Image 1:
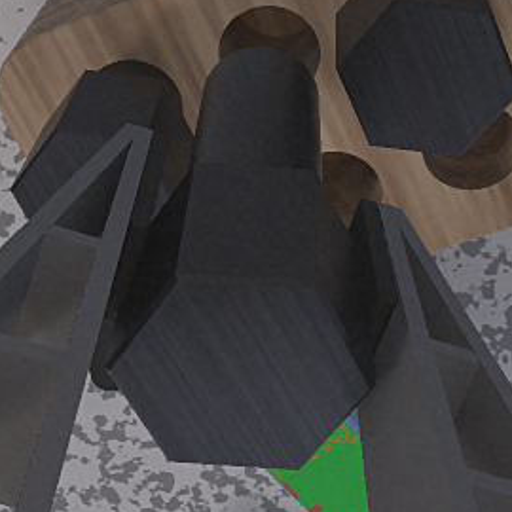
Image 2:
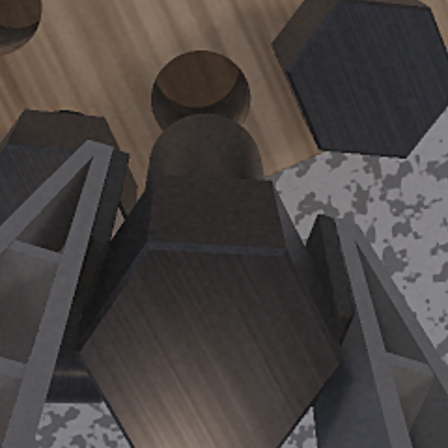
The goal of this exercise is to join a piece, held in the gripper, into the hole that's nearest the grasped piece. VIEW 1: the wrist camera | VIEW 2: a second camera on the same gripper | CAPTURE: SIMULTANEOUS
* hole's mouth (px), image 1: (269, 53)
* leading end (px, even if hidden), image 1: (261, 97)
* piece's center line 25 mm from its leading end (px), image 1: (253, 191)
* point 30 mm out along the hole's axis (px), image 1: (256, 143)
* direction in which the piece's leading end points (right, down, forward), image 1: [0.03, -0.43, 0.90]
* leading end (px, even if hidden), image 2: (205, 165)
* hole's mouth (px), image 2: (201, 99)
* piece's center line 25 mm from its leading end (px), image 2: (206, 229)
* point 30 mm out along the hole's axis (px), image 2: (208, 152)
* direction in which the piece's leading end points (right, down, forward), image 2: [-0.03, -0.26, 0.97]
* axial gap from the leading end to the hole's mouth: 23.7 mm
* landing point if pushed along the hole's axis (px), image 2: (199, 122)
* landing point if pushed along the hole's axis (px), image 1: (270, 31)
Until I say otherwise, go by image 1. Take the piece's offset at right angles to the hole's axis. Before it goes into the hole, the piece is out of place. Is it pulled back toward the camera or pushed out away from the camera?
Pulled back
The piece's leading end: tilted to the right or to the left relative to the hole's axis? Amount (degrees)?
left, 2 degrees
